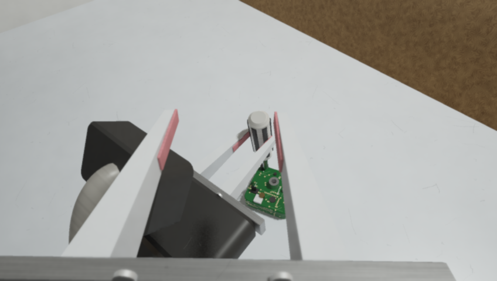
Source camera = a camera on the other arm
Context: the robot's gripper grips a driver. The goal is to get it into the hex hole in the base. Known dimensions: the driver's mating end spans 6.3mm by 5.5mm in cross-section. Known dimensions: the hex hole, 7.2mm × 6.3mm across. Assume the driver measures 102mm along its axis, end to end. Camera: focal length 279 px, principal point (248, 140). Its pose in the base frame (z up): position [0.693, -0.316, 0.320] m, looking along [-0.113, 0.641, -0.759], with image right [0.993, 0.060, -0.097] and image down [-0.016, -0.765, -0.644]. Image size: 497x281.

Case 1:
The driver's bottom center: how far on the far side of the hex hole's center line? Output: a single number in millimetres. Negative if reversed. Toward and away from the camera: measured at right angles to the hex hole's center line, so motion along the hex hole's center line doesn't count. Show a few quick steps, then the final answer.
Bottom at (266, 167), hex hole at (273, 181)
Gap along the axis ≈ 26.0 mm
Pushed straight in, it lands at (267, 179)
Its miss has a component of 2.5 px away from the camera
Scale that way ≈ 0.69 px/mm
Offset = 2.5 / 0.69 = 3.6 mm
Answer: 3.6

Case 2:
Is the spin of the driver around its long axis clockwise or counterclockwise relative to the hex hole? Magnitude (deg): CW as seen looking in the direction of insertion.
Unclear from this view: probably between 25 degrees clockwise and 28 degrees counterclockwise. I'd look again from closer, or from another side.

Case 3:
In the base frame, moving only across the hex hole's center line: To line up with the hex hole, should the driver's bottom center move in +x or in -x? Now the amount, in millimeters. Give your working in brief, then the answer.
Move right ≈ 8.3 mm, along [1.00, 0.07, 0.00]
Move away from the camera ≈ -3.6 mm, along [-0.07, 1.00, 0.00]
x: 8.3 × 1.0 + -3.6 × -0.07 = 8.6 mm
Answer: 8.6 mm +x

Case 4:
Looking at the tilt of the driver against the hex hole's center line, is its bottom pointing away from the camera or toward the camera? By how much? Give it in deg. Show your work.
If it were straight, the driver would be seen about 35° from end-on
It's seen about 25° from end-on
Its top leans 35 - 25 = 10° toward the camera, so its bottom points away from the camera
Answer: 10 degrees away

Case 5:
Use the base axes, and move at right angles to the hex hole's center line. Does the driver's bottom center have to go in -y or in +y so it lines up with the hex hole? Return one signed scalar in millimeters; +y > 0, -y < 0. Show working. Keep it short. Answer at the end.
Move right ≈ 8.3 mm, along [1.00, 0.07, 0.00]
Move away from the camera ≈ -3.6 mm, along [-0.07, 1.00, 0.00]
y: 8.3 × 0.07 + -3.6 × 1.0 = -3.0 mm
Answer: -3.0

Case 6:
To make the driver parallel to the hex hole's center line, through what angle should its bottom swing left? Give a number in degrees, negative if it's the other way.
1

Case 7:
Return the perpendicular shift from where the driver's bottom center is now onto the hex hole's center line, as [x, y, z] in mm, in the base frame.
[8.5, -3.0, 0.0]

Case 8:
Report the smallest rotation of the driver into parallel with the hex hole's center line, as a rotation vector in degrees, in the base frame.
[-10, 1, 0]

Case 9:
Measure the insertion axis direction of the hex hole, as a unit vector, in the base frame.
[0.00, 0.00, -1.00]

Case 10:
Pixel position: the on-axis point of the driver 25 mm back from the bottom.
(264, 157)

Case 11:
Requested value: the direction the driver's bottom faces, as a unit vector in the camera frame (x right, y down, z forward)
[0.12, 0.50, 0.86]
